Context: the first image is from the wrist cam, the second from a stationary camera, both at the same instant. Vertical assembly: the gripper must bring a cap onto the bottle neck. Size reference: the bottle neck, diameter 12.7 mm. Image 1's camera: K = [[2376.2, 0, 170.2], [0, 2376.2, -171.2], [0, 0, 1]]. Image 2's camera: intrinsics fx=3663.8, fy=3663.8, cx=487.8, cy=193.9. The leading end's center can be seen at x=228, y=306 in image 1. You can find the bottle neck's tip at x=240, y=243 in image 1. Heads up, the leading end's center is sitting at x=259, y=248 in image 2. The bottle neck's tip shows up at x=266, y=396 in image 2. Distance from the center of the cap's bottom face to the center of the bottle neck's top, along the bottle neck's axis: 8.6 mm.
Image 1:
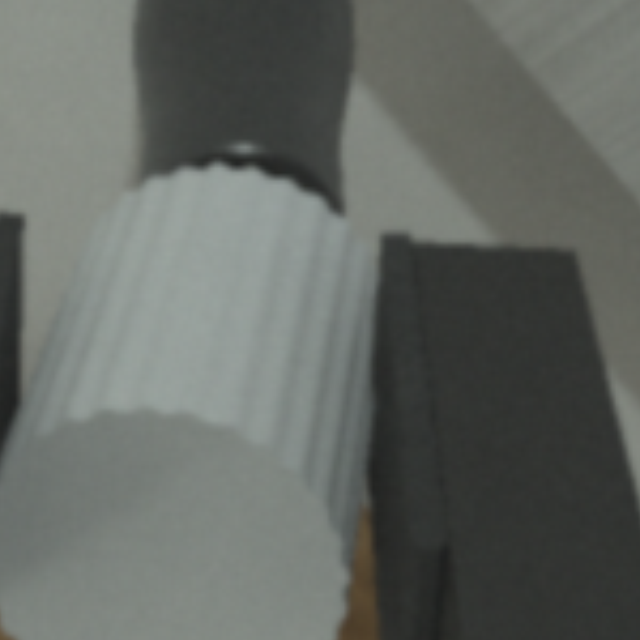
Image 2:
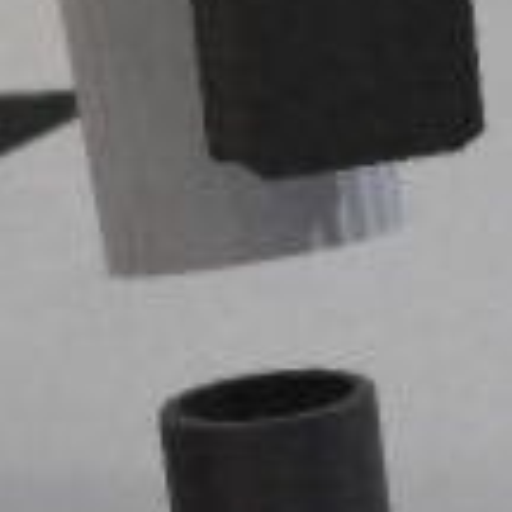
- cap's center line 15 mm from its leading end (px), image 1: x=186, y=466
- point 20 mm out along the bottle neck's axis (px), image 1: x=236, y=437
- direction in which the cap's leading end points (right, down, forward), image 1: [0.16, -0.34, 0.93]
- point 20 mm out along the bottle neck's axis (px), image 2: x=223, y=55
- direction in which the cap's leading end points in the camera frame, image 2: [0.17, 0.98, 0.09]
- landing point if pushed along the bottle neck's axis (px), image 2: x=277, y=391
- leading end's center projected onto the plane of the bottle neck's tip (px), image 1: x=230, y=230
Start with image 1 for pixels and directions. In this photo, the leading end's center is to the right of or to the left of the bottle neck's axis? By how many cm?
0.06 cm left
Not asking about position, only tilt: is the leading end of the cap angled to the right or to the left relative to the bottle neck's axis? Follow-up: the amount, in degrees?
7° right
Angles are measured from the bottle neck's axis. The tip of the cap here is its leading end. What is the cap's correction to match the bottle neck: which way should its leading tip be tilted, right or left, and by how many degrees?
Left, 7 degrees
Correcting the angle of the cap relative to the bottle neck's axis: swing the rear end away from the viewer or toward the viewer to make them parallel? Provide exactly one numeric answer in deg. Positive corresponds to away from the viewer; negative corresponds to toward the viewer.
-1
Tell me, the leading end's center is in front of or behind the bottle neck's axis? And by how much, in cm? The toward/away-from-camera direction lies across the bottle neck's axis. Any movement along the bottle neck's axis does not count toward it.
0.08 cm in front
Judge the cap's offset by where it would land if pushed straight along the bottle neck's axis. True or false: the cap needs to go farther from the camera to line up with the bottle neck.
True
